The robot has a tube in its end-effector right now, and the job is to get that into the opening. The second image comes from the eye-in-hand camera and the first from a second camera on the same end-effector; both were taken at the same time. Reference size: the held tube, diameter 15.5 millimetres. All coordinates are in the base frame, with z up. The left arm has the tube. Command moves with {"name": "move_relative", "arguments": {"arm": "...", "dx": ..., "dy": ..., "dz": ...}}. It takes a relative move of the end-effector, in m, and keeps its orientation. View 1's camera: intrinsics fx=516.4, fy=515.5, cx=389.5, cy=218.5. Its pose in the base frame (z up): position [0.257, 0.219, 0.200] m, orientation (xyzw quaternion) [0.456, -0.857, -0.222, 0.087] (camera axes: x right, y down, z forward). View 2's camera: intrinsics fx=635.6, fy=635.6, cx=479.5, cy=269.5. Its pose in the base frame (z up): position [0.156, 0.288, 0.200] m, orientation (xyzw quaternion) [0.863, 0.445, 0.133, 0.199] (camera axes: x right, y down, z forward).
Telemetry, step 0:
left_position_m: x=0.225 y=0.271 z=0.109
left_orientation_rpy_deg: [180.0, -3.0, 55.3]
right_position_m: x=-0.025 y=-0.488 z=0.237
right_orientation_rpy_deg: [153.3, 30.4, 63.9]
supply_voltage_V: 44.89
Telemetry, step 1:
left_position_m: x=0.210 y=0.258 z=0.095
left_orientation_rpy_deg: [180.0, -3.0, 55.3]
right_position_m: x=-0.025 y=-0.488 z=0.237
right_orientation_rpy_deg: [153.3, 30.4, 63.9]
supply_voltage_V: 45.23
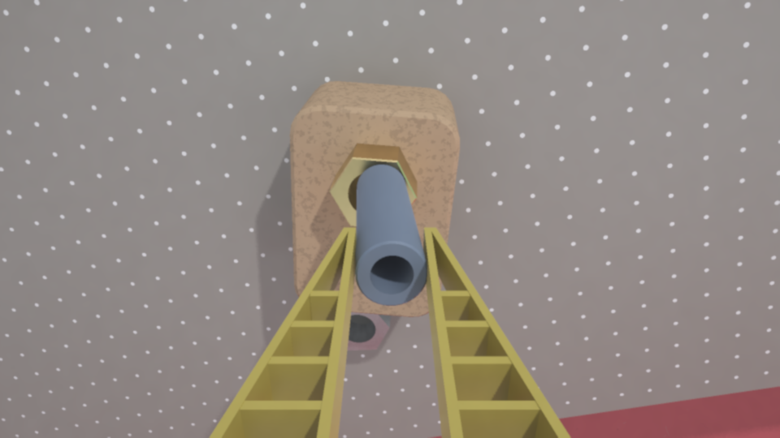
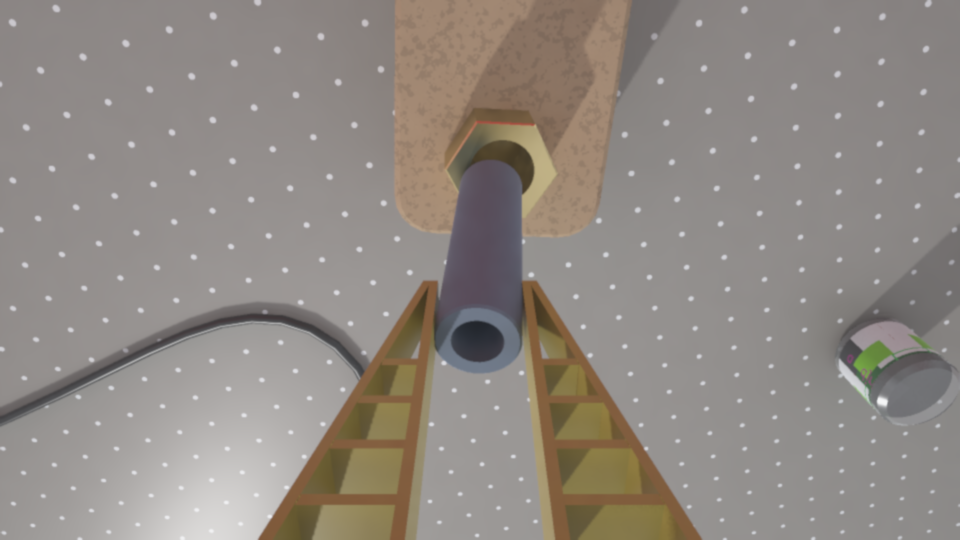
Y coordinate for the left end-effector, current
0.258
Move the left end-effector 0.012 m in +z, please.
{"name": "move_relative", "arguments": {"arm": "left", "dx": 0.000, "dy": 0.000, "dz": 0.012}}
